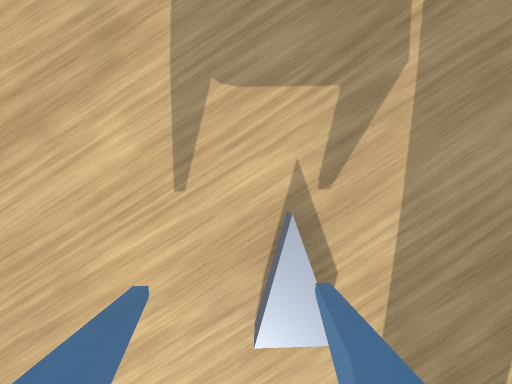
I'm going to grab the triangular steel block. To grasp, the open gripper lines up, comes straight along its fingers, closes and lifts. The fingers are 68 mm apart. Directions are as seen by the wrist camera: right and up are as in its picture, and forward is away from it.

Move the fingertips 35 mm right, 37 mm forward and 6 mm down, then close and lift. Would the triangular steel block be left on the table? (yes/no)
no

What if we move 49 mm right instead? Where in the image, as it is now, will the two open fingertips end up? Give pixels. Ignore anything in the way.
(269, 290) and (435, 287)

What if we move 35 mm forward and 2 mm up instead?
(171, 265) and (302, 263)
